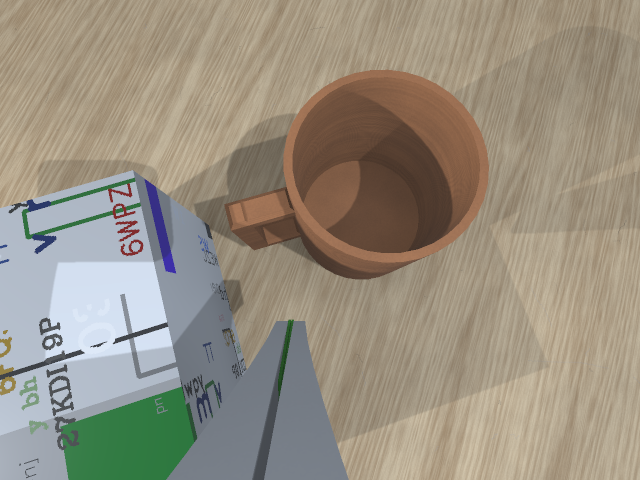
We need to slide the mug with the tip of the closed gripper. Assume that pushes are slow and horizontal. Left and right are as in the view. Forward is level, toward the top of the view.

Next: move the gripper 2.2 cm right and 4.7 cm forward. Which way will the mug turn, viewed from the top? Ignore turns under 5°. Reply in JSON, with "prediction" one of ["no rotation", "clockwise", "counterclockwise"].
{"prediction": "no rotation"}

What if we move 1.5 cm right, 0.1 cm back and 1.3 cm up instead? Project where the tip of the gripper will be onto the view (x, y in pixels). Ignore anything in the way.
(332, 339)

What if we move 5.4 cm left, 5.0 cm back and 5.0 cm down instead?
(187, 430)
